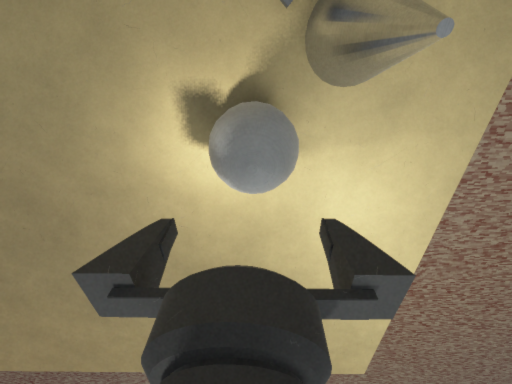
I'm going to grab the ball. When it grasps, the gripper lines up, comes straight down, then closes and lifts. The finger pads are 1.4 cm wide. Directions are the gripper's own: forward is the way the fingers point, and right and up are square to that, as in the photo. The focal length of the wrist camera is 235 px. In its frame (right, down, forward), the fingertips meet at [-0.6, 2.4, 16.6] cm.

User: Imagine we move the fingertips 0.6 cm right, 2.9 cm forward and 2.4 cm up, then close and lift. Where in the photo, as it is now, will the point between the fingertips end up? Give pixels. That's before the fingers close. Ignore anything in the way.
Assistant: [256, 175]

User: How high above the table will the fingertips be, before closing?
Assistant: 6.3 cm

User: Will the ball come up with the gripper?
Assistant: No.

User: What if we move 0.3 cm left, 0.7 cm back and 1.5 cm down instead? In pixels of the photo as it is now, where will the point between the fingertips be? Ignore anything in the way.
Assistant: [243, 248]

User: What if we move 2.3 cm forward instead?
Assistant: [249, 206]
